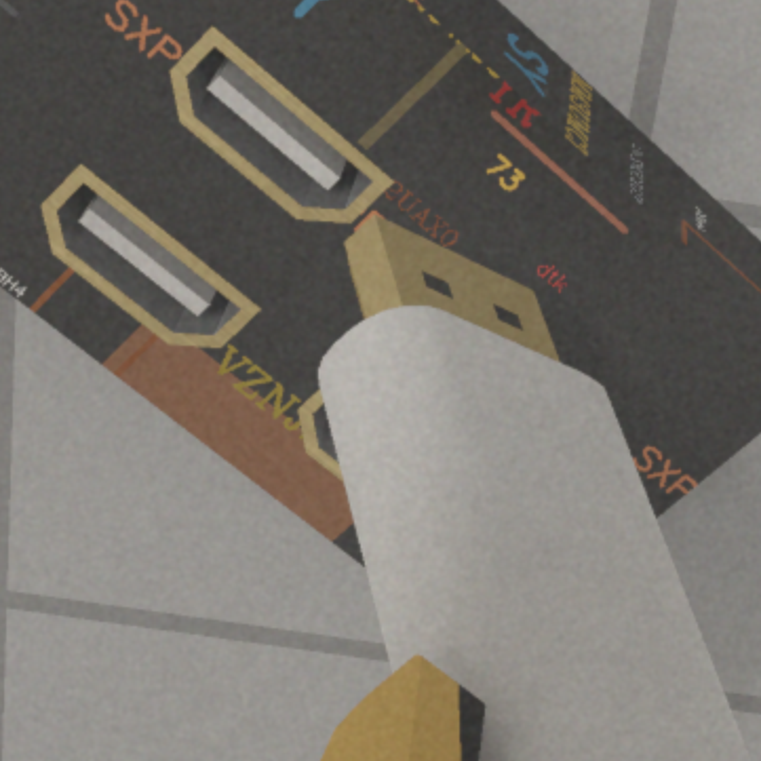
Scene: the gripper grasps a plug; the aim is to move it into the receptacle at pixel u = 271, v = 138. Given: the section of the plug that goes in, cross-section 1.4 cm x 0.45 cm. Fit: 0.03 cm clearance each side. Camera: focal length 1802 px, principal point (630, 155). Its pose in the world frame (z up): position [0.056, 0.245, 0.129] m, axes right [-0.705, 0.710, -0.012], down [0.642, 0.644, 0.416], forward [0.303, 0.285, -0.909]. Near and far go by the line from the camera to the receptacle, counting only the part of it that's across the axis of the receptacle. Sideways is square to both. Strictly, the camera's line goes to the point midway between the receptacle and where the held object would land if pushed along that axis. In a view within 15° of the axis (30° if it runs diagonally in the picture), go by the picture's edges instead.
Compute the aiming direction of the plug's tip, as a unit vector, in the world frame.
[-0.02, -0.47, -0.88]
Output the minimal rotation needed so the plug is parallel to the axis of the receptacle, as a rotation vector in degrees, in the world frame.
[28, -1, 0]
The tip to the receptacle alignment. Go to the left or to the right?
left
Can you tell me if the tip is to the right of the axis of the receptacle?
yes
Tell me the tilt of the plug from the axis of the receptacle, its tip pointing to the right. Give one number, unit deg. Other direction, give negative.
-24.8
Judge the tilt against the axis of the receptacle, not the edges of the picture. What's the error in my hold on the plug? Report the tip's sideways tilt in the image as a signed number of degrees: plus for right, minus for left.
-24.8°
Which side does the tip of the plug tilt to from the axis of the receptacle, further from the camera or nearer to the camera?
nearer
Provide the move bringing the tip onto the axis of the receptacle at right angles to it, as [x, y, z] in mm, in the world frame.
[8.2, -10.4, 0.0]
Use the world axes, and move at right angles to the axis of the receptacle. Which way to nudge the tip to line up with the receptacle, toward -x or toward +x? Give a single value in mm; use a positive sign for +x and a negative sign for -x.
+8
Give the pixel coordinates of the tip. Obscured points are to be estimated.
(431, 273)
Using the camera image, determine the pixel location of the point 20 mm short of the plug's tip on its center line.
(517, 535)
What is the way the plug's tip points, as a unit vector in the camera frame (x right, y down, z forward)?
[-0.31, -0.68, 0.67]
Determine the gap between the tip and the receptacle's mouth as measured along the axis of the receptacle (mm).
17 mm
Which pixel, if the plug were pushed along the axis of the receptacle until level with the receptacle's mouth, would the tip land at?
(458, 158)
